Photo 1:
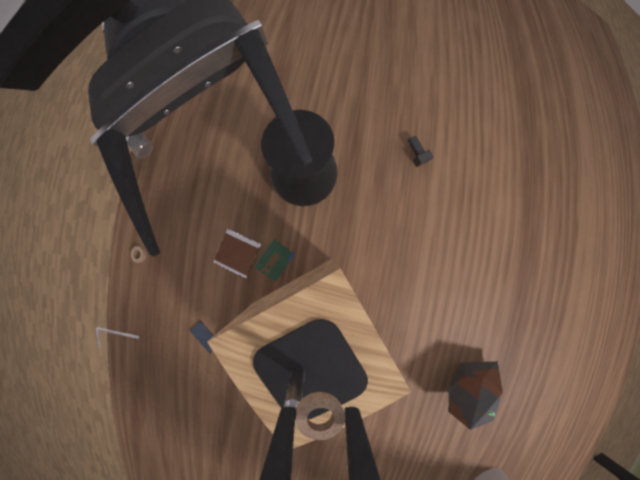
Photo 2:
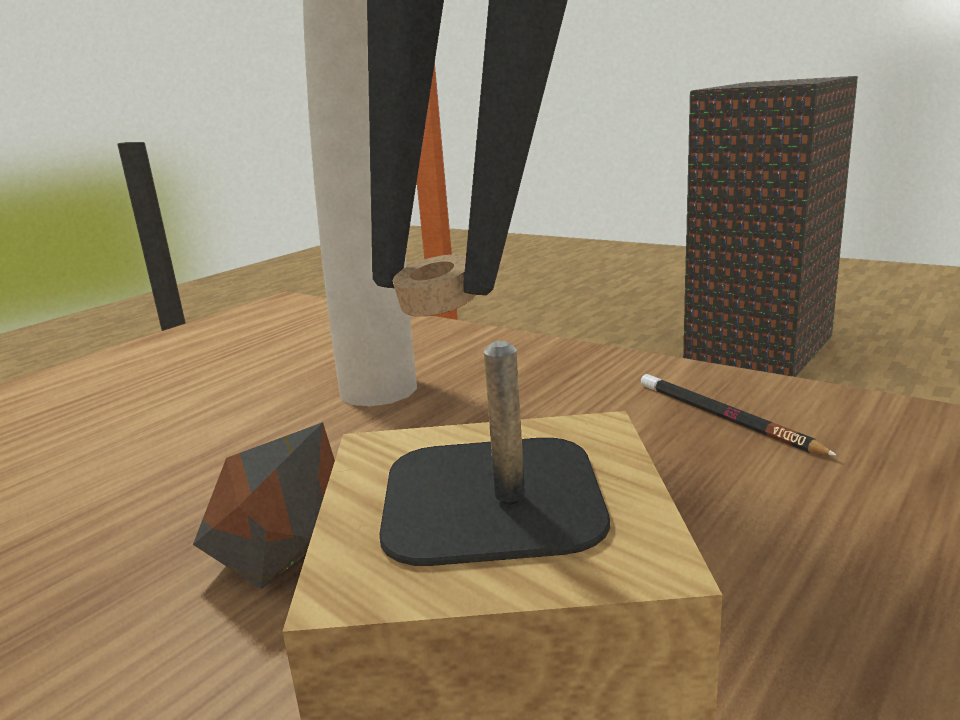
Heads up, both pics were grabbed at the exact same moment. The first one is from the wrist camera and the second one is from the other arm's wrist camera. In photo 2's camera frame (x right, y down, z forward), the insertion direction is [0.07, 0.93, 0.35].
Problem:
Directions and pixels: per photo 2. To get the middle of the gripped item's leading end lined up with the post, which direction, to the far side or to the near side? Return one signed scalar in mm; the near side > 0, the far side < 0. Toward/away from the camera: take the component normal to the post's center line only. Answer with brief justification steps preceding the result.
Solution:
Photo 2: leading end at (439, 298), post at (499, 344)
Photo 1: leading end at (319, 412), post at (292, 408)
Let g be the gap along the axis, d the offset away from photo 2's camera, and s the offset to the right in photo 2
s ≈ -12.1 mm
In photo 2 it looks 10.5 mm out along the axis: 0.94 g + 0.34 d + 0.01 s = 10.5
In photo 1 it looks 9.9 mm across the axis (right is positive): 0.64 d - 0.77 s = 9.9
Solving: g = 11.0 mm, d = 0.9 mm
=> 0.9
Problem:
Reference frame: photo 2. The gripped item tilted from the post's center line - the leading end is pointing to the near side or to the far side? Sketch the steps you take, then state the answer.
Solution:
Leading end at (439, 298)
10 mm back along its center line: (427, 255)
If it were straight, that would be at (435, 253)
The difference has a component of 1.1 px to the near side
At about 1.06 px/mm, that's 1.1 / 1.06 = 1.0 mm
Its back end leans asin(1.0 / 10) = 6° that way, so its leading end points to the far side
=> far side
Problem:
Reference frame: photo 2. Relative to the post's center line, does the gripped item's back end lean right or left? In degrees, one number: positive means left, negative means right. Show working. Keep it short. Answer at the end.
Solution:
Leading end at (439, 298)
10 mm back along its center line: (427, 255)
If it were straight, that would be at (435, 253)
The difference has a component of 7.7 px left
At about 4.8 px/mm, that's 7.7 / 4.8 = 1.6 mm
Its back end leans asin(1.6 / 10) = 9° that way, so its leading end points right
=> 9
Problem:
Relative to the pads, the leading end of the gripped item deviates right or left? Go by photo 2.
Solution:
right
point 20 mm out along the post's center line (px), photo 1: (287, 437)
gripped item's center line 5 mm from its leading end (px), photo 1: (320, 418)
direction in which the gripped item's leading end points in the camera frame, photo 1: [-0.09, 0.20, 0.98]
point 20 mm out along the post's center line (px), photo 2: (493, 253)
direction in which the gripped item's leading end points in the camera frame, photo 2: [0.23, 0.86, 0.45]
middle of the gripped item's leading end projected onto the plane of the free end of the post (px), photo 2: (444, 347)
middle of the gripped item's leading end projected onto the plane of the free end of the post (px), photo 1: (319, 398)
